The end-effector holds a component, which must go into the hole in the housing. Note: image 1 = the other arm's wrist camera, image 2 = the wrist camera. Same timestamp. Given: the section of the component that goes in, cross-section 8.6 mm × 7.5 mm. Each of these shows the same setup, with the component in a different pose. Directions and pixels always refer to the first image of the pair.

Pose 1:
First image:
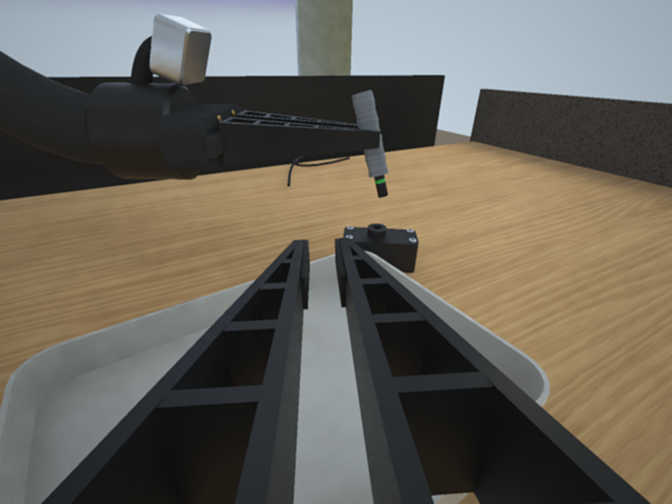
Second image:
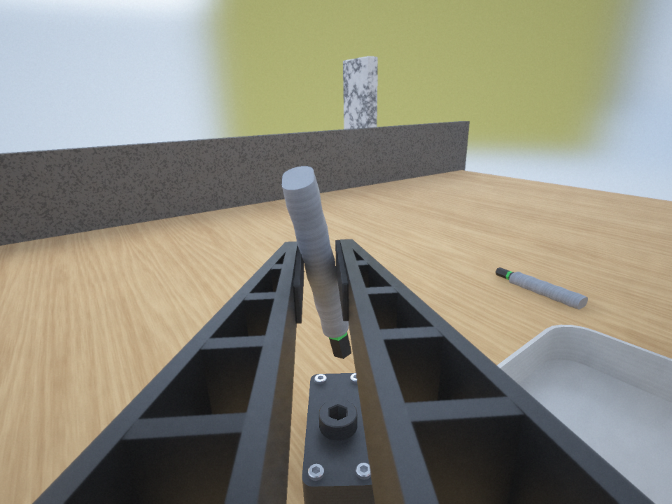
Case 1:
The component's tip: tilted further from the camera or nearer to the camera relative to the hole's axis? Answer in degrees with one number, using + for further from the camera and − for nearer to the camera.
-8
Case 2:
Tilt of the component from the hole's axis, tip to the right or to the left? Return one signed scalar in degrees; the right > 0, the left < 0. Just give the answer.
+16
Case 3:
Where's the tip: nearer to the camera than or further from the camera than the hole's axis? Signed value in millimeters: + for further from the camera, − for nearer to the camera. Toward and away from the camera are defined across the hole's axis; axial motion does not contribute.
-2.5
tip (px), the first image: [383, 196]
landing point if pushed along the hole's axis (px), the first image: [380, 228]

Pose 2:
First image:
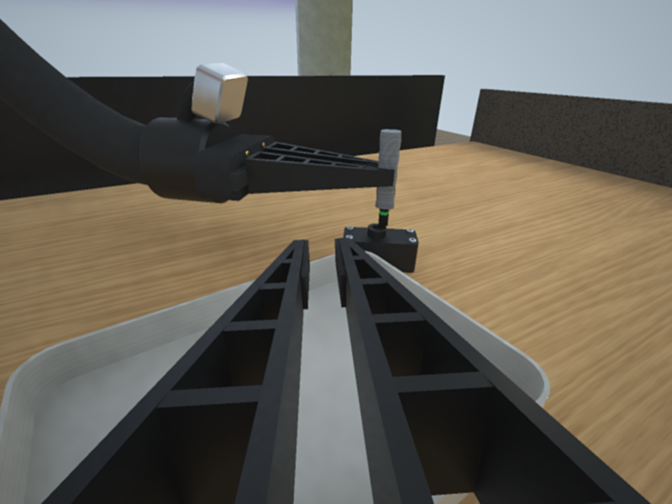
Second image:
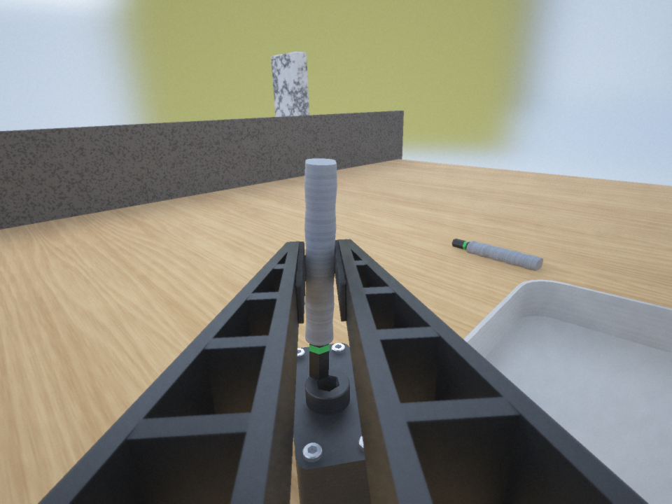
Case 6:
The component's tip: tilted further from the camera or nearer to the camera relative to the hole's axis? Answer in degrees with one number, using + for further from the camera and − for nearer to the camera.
+3
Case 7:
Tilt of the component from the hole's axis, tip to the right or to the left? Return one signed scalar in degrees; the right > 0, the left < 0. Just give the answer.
0
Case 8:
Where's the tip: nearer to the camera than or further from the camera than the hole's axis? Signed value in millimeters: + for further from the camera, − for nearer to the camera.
+2.8
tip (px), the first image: [382, 225]
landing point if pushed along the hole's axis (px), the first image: [382, 226]

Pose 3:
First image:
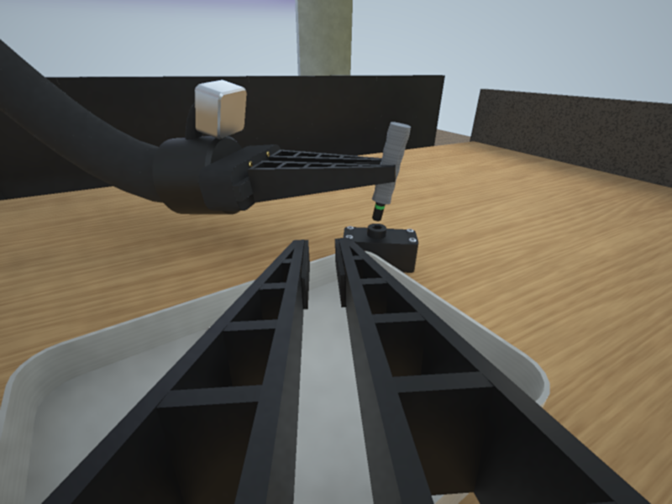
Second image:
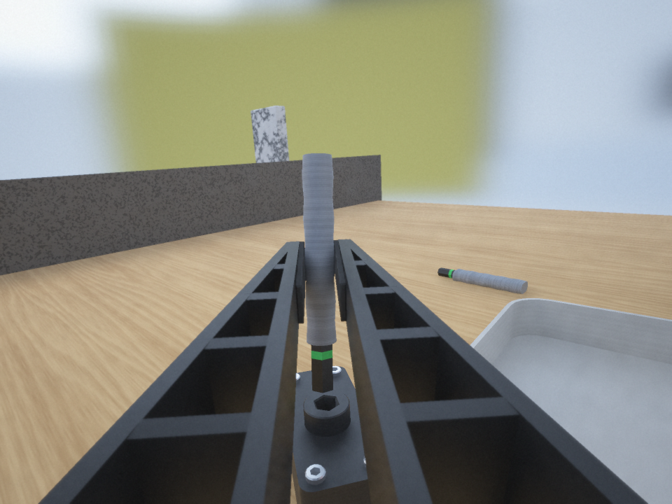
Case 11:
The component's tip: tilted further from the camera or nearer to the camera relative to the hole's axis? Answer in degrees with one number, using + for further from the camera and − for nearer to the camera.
+4
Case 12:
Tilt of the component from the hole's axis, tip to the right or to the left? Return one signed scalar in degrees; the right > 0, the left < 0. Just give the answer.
-9
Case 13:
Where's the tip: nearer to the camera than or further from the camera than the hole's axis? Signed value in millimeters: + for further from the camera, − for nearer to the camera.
+1.1
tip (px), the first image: [376, 219]
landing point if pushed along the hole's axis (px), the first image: [375, 226]

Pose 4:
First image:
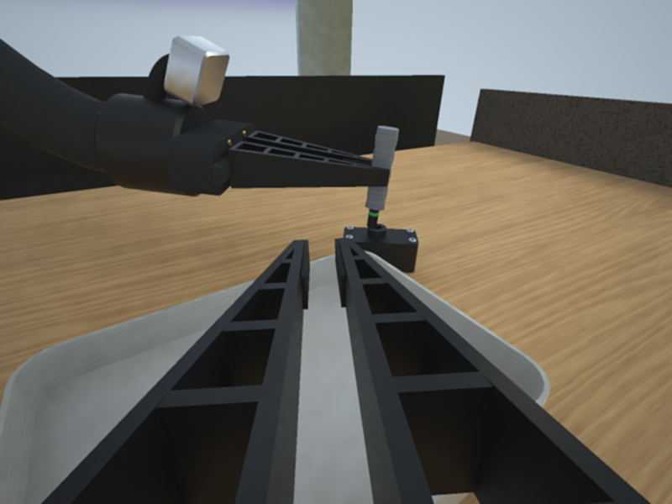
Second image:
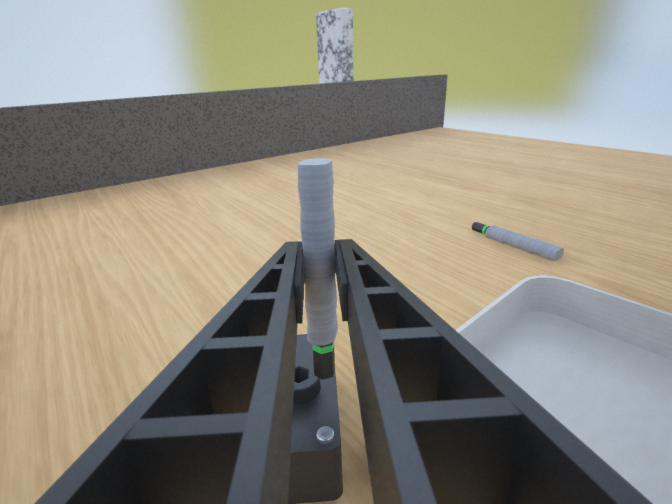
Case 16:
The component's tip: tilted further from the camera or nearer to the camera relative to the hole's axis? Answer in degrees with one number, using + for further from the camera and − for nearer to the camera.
+1
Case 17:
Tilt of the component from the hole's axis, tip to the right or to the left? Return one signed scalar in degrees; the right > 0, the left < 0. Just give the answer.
-5
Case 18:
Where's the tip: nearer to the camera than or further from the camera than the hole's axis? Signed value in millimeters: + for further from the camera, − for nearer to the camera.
-11.0
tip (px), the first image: [371, 226]
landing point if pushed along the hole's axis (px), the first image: [371, 232]

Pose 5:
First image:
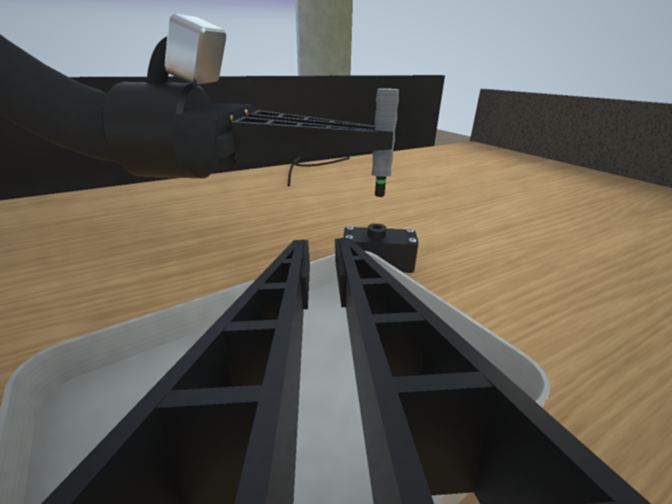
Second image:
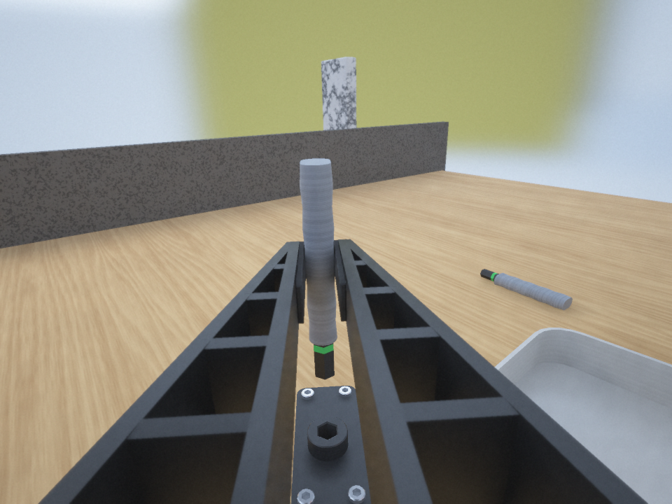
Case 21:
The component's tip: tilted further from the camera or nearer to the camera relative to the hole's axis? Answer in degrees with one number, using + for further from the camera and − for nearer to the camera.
0
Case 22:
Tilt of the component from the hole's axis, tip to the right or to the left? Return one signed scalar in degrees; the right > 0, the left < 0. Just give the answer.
0
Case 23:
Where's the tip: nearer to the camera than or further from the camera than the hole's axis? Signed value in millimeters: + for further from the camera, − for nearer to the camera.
0.0
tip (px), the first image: [379, 195]
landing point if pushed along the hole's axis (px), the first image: [377, 227]
